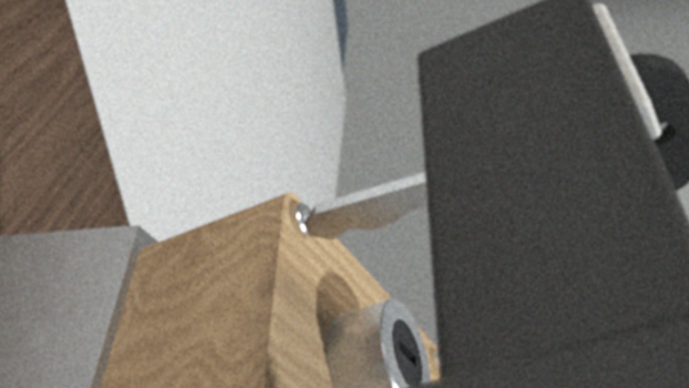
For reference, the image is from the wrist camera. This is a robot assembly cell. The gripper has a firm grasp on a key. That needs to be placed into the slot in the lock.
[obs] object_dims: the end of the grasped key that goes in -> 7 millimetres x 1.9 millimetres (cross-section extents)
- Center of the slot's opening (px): x=407, y=353
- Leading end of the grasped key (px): x=307, y=227
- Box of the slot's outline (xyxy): [398, 338, 416, 368]
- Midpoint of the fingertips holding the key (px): x=554, y=137
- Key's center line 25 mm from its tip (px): x=458, y=184
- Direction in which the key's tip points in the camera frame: [-0.93, 0.30, 0.22]
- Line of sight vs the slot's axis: 69°
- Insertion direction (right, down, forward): [-0.89, 0.36, 0.28]
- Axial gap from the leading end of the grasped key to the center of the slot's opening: 1.7 mm
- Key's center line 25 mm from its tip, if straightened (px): x=452, y=175
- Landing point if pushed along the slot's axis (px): x=298, y=231
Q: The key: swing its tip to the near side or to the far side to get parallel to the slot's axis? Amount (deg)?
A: Far side, 4°
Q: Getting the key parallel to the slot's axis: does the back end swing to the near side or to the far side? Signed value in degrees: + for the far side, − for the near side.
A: -4
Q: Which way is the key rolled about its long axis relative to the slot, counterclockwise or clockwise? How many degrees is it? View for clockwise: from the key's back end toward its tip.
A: Clockwise, 2°
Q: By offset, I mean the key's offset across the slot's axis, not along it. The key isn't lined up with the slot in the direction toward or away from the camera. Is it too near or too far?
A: Too near
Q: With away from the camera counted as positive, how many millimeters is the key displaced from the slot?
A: -30.0 mm
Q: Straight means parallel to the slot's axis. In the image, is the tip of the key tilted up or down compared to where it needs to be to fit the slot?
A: up
